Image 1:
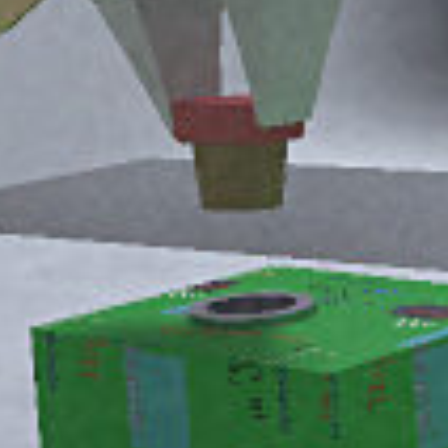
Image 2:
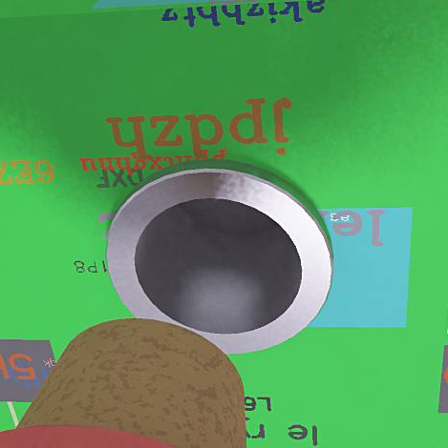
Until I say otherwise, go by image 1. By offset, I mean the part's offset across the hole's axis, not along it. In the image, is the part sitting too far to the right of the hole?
No
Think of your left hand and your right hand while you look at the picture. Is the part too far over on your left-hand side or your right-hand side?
It's too far over on the left-hand side.
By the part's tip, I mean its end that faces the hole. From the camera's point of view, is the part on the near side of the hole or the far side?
The near side.
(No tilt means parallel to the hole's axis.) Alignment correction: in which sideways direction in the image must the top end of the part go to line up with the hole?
Left
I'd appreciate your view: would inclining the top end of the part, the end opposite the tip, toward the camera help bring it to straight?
Yes
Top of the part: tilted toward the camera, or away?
Away
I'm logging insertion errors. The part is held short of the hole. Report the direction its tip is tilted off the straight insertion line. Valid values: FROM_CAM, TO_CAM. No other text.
TO_CAM
